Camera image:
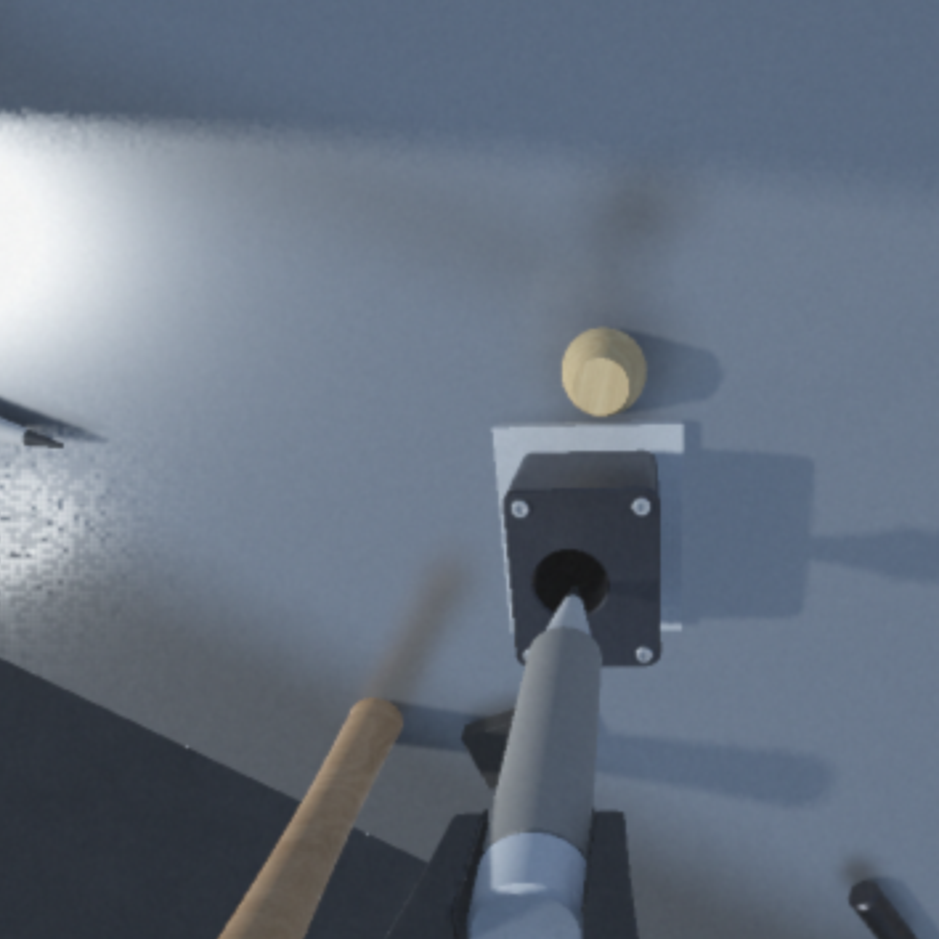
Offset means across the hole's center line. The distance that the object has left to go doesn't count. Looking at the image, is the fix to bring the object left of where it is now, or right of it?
The fix is to bring it left.
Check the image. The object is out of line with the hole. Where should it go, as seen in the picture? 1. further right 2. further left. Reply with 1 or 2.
2
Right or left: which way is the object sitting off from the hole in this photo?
right
